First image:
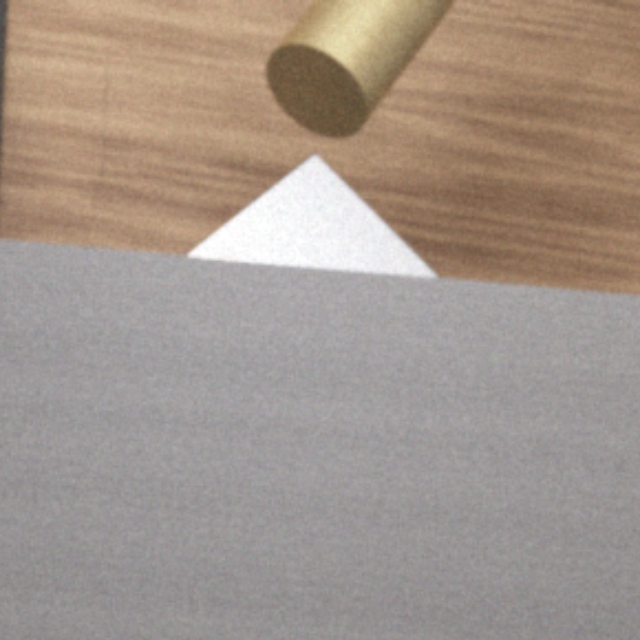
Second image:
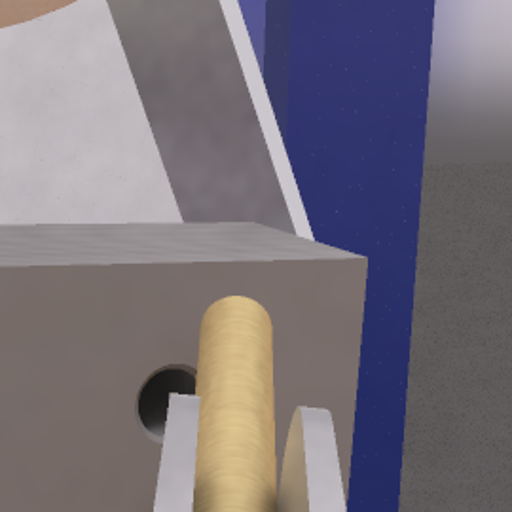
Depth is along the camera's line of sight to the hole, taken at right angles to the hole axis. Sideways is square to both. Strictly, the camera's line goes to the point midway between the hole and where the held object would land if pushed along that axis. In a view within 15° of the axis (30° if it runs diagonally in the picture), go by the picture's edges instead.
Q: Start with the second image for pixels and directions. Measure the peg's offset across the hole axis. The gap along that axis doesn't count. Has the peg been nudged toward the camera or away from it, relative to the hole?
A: Toward it
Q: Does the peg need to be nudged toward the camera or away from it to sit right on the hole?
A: Away from it
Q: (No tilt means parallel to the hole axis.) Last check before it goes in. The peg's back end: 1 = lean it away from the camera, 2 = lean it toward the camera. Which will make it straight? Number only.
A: 1
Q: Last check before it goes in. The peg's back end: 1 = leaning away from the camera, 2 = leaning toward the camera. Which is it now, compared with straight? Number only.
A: 2
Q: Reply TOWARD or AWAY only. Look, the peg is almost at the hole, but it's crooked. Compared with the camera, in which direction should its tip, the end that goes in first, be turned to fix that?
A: TOWARD
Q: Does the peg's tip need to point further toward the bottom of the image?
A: Yes
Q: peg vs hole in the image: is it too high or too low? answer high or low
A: high
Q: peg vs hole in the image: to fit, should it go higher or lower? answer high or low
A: low
